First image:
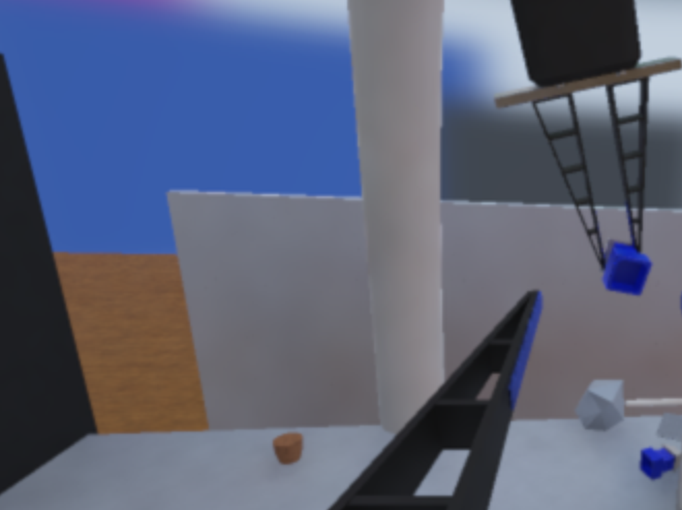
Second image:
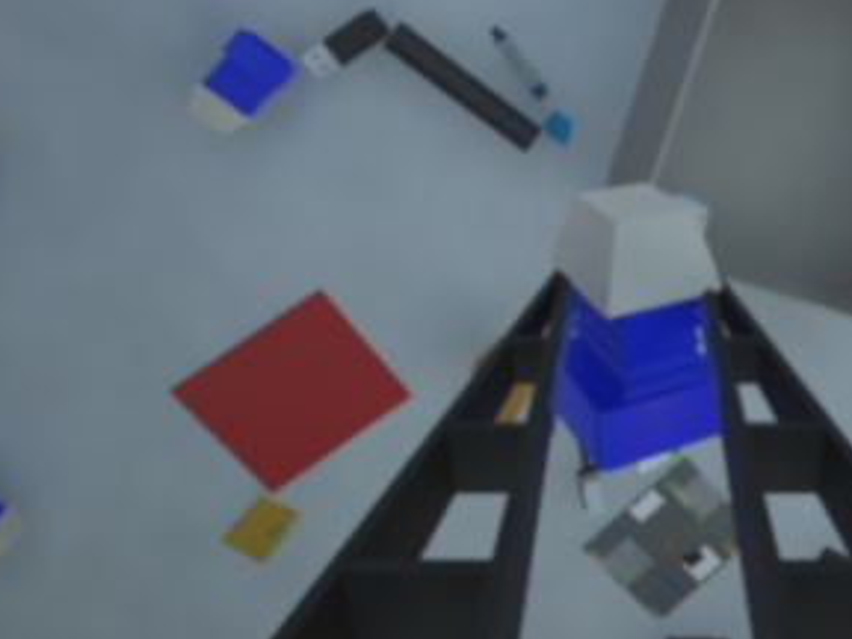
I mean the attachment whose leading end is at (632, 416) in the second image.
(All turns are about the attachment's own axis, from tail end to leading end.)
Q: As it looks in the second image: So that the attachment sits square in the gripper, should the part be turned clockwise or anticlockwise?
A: clockwise
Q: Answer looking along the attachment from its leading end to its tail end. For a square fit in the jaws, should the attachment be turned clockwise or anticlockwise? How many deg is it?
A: 28° anticlockwise
